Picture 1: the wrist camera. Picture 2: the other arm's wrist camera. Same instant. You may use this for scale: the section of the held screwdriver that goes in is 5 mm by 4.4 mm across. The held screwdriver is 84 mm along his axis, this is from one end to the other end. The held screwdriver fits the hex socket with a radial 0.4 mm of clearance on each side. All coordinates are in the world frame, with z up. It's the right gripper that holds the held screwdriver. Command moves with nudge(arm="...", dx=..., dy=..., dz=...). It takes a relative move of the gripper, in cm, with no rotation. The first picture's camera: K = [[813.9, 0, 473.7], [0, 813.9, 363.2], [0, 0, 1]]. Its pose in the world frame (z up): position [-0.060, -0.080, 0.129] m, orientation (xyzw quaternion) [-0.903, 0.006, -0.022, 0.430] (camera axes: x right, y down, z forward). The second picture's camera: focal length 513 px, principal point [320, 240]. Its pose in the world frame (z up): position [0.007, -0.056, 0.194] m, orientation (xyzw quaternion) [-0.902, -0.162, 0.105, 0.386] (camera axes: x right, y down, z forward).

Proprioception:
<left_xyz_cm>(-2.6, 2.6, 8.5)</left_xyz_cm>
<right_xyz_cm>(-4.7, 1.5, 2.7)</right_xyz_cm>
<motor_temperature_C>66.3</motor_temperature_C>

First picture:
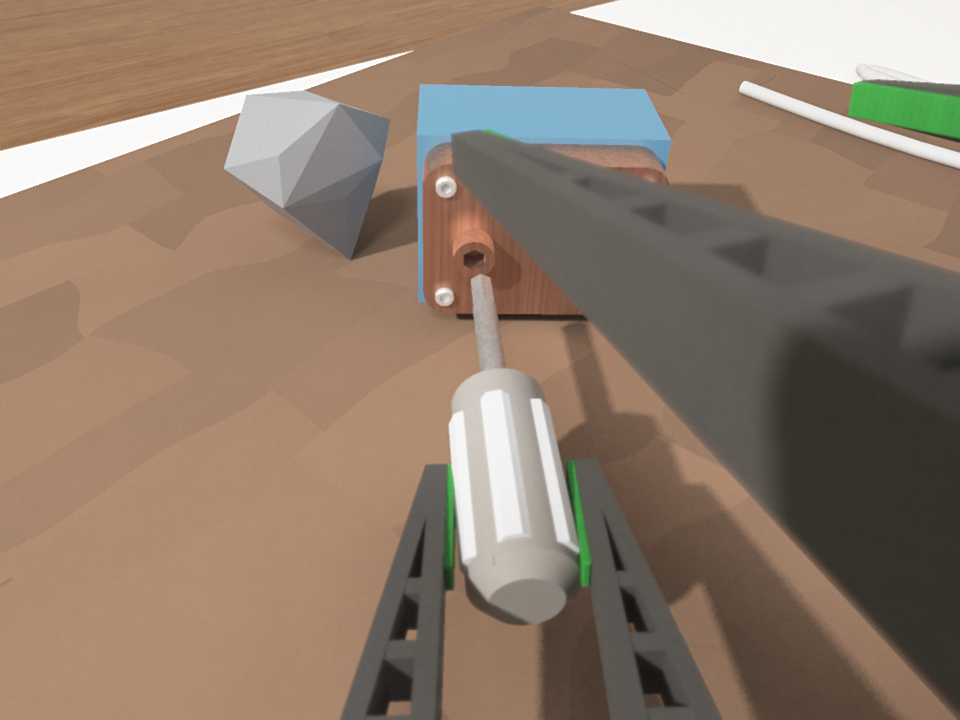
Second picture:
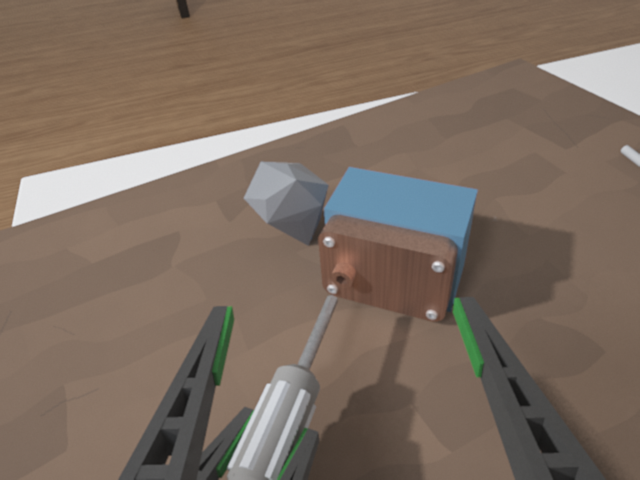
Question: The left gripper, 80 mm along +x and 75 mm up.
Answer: nudge(arm="left", dx=8.0, dy=0.0, dz=7.5)
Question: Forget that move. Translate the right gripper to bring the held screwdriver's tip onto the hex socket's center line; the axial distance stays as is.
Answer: nudge(arm="right", dx=-0.1, dy=0.0, dz=-0.2)
